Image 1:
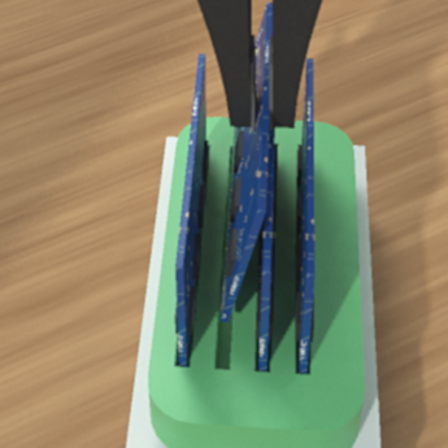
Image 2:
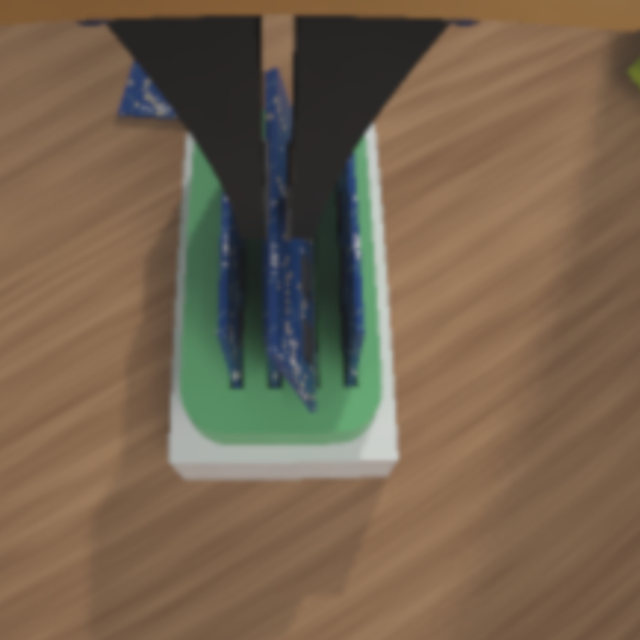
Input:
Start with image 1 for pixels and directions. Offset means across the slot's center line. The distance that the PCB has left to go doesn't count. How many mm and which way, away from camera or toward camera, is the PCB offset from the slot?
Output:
7.6 mm away from the camera.

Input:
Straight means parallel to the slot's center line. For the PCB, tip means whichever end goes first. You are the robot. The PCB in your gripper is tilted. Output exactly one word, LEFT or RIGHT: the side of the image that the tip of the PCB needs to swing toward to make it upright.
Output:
RIGHT
